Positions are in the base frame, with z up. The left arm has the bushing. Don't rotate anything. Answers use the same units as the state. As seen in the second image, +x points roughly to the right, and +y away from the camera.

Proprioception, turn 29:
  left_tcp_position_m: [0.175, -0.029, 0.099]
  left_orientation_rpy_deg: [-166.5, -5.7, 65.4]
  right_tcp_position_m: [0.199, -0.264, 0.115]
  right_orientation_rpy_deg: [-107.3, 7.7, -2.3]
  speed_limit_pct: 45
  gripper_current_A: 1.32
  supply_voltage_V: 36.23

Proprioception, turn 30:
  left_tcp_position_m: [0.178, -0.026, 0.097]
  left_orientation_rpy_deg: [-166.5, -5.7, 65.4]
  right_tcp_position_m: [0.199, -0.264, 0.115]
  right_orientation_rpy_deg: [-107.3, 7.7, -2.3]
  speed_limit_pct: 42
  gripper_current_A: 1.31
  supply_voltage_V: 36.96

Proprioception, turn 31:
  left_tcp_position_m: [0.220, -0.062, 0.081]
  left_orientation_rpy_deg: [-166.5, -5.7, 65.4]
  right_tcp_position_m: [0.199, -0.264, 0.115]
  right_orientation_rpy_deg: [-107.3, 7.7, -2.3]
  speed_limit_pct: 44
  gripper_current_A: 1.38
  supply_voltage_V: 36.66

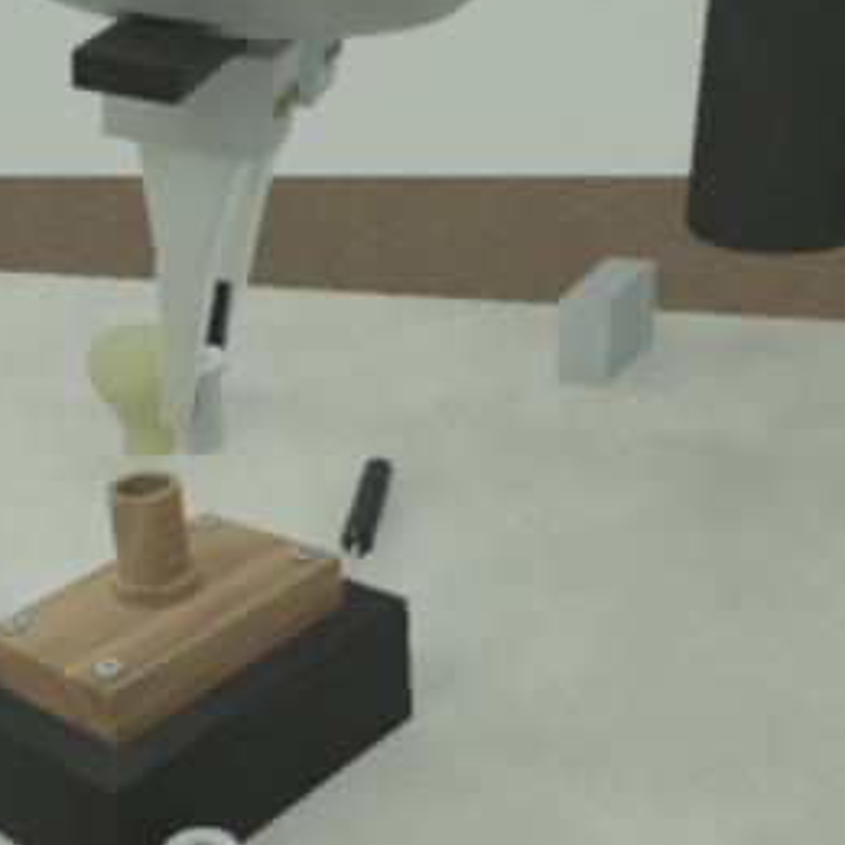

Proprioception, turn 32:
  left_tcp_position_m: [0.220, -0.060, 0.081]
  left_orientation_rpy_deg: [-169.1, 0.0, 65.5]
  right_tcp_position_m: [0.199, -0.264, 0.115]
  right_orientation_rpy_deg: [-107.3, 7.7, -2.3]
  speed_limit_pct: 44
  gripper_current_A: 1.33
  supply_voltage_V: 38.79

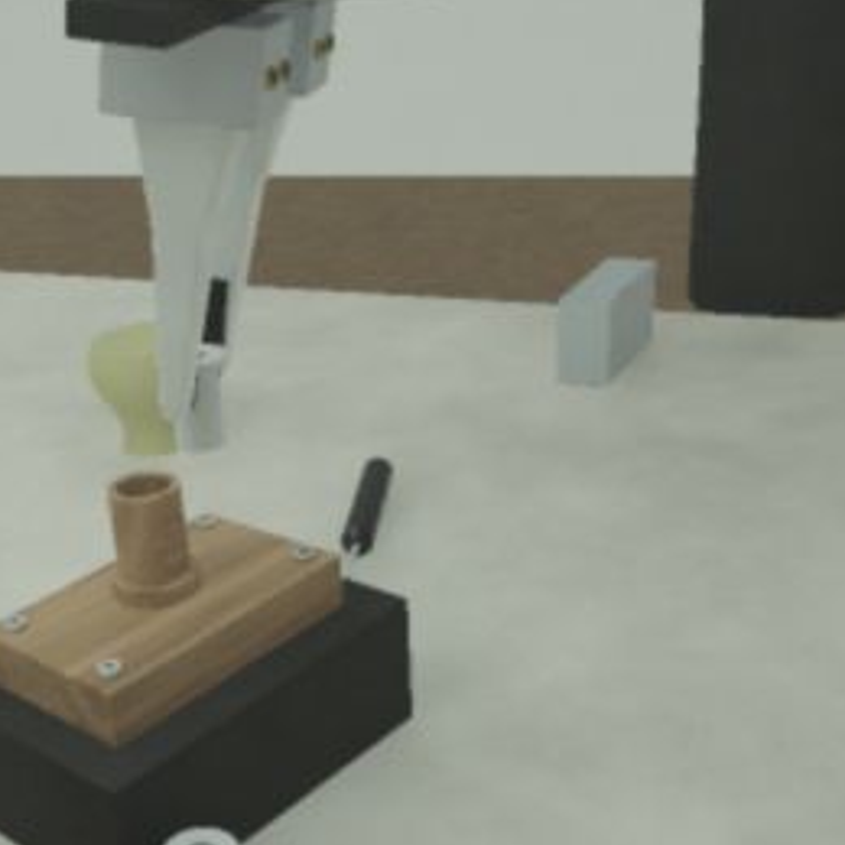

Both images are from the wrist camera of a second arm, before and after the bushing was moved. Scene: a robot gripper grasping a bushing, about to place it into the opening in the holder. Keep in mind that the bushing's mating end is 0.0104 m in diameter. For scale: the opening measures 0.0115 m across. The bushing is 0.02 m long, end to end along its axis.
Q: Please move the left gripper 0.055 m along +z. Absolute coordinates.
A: [0.220, -0.060, 0.136]

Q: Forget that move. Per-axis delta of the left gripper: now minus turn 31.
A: [0.000, 0.002, 0.000]
